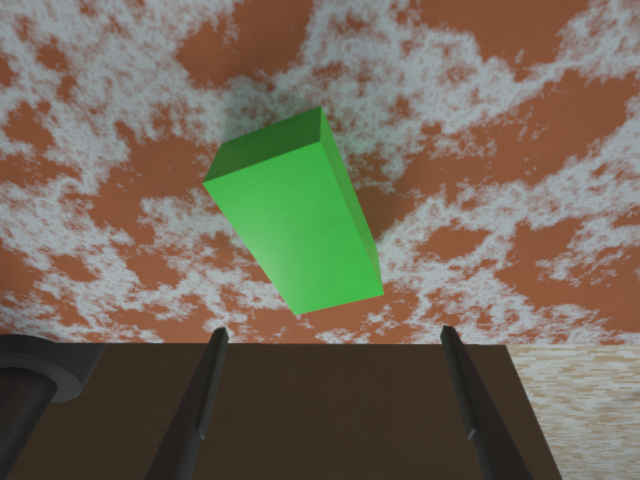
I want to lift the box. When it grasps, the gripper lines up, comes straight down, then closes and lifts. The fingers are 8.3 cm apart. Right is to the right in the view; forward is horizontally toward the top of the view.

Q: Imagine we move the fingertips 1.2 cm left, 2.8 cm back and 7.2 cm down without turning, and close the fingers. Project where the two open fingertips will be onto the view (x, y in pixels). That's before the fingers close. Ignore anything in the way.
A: (240, 255) and (381, 253)

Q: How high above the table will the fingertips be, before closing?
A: 2.3 cm

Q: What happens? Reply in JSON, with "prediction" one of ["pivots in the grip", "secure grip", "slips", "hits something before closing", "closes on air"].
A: {"prediction": "secure grip"}

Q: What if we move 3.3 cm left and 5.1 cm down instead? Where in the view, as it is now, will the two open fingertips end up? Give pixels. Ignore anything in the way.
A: (183, 244) and (349, 241)

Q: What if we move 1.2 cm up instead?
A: (221, 358) and (448, 357)

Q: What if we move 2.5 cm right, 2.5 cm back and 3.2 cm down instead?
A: (297, 307) and (464, 306)

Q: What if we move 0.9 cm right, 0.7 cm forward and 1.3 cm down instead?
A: (253, 294) and (459, 292)
